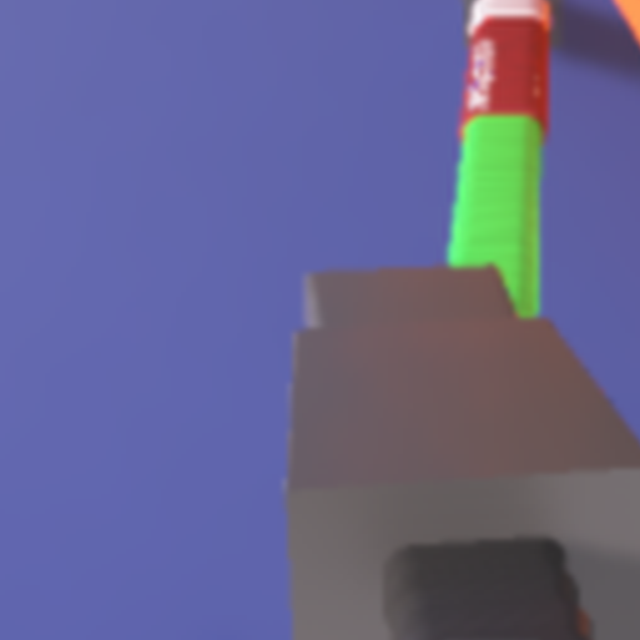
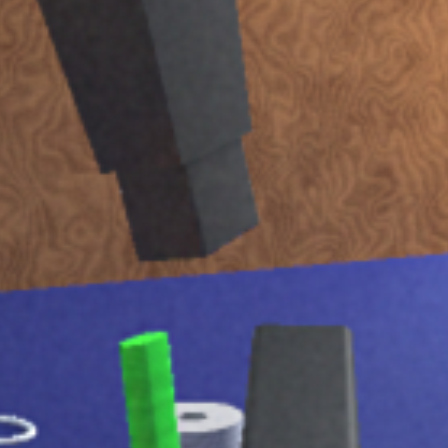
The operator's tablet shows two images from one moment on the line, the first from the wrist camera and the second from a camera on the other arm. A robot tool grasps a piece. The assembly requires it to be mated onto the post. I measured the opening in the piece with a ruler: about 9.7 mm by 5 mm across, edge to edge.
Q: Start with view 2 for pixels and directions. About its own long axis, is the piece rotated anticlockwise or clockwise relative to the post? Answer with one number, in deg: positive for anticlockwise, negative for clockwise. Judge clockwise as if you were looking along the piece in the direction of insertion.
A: -2
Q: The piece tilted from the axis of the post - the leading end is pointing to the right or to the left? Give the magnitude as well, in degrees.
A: Right, 7°
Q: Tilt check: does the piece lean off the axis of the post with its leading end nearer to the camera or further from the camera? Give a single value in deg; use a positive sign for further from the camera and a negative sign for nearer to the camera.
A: +7
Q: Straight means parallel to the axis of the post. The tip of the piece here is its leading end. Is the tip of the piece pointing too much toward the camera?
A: No
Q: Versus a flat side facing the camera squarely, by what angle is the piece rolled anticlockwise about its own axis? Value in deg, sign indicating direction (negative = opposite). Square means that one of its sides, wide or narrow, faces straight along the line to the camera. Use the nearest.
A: -34
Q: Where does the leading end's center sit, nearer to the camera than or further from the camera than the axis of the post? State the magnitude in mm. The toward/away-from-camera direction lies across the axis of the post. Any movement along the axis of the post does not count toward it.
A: Further, 1.5 mm
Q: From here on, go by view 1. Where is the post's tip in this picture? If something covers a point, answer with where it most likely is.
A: (488, 350)
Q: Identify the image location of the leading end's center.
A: (404, 331)
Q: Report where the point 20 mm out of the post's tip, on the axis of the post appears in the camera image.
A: (481, 444)
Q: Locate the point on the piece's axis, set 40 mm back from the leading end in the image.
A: (471, 570)
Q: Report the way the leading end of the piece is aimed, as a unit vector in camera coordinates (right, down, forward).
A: [-0.19, -0.50, 0.84]
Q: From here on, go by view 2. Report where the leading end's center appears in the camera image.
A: (200, 242)
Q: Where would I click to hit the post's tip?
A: (143, 339)
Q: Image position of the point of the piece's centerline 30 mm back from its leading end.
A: (150, 32)
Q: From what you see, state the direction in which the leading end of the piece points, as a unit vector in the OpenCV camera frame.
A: [0.19, 0.93, 0.32]
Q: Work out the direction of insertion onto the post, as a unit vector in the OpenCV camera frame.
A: [0.08, 0.98, 0.18]
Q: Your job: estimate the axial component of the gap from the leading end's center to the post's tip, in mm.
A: 12.9 mm
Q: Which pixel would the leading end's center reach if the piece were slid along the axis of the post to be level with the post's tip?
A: (209, 329)
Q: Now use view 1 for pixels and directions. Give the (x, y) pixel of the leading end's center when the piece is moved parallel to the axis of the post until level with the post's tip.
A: (413, 276)
